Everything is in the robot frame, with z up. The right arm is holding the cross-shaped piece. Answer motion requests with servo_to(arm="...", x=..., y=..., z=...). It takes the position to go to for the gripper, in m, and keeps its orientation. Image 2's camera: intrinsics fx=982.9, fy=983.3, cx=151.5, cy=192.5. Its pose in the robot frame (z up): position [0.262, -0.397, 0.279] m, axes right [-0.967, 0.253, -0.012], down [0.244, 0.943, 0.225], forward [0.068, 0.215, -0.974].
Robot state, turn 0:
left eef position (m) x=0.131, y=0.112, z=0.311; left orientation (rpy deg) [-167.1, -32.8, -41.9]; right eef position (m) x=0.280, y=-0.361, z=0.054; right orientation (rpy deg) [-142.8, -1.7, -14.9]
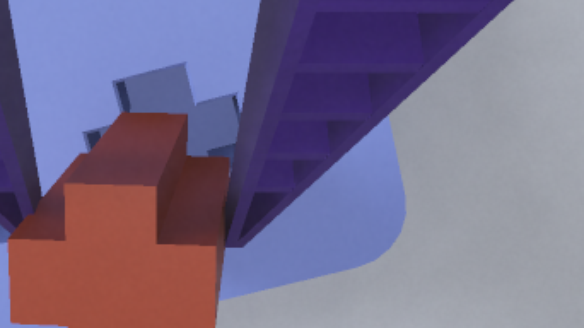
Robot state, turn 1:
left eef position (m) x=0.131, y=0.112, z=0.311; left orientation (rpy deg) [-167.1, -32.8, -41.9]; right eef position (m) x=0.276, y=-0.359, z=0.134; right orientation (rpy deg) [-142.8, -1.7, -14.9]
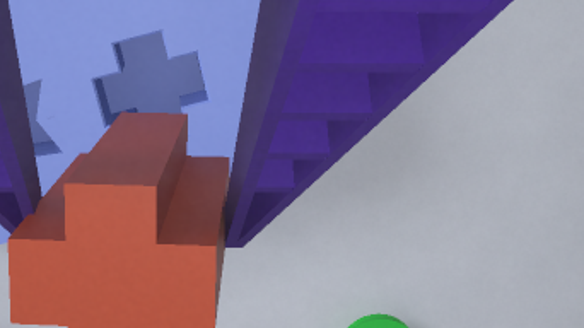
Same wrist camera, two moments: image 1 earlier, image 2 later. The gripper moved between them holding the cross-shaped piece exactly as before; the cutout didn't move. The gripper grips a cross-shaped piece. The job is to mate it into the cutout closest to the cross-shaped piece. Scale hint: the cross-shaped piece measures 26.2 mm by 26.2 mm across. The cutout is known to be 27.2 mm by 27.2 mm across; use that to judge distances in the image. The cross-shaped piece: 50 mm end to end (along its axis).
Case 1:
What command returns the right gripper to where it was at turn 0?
servo_to(arm="right", x=0.280, y=-0.361, z=0.054)

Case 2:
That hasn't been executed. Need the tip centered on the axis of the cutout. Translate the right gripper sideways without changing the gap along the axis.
servo_to(arm="right", x=0.276, y=-0.366, z=0.134)
